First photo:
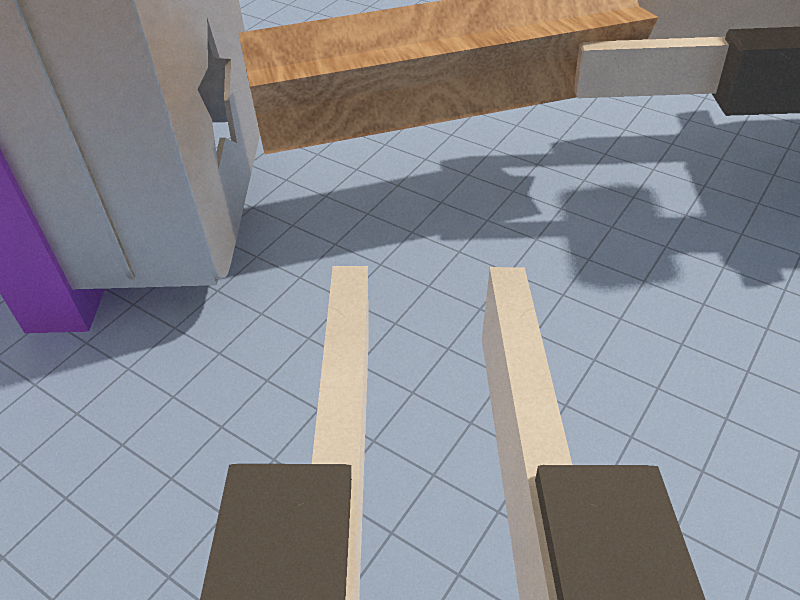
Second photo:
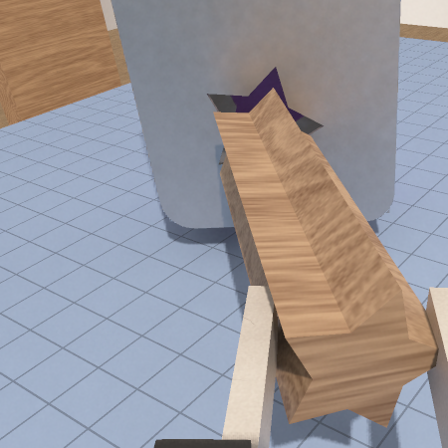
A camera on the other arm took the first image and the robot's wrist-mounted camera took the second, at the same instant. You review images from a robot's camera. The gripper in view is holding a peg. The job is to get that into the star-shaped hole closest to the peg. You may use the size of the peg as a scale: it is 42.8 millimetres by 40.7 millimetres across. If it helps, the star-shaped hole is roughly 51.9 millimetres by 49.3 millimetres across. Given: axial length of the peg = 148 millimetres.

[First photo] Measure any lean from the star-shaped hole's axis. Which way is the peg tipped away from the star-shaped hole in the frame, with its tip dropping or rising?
dropping
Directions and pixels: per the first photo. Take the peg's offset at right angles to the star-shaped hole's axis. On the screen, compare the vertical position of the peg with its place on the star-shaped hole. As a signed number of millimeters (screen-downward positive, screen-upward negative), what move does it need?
-0.7 mm
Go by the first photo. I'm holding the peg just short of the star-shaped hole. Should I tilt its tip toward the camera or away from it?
Away from the camera.
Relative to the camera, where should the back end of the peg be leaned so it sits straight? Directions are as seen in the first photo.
Toward the camera
